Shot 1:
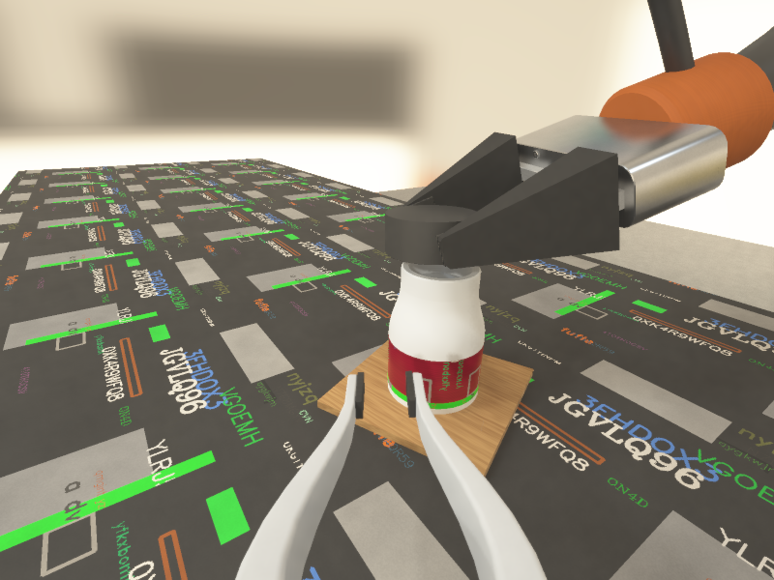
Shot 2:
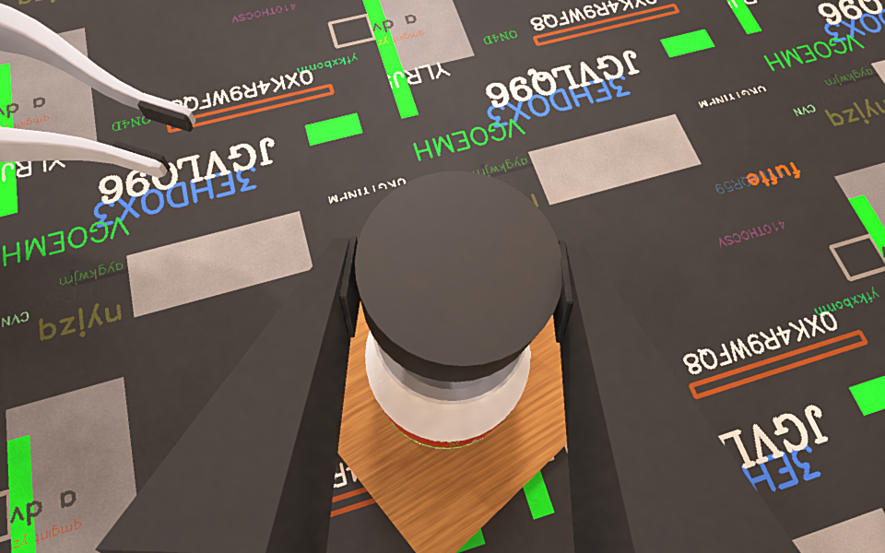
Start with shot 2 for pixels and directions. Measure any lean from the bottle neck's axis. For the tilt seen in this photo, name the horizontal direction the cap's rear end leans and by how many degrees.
Right, 3°

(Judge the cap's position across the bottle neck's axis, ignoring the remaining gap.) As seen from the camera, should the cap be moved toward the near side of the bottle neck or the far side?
near
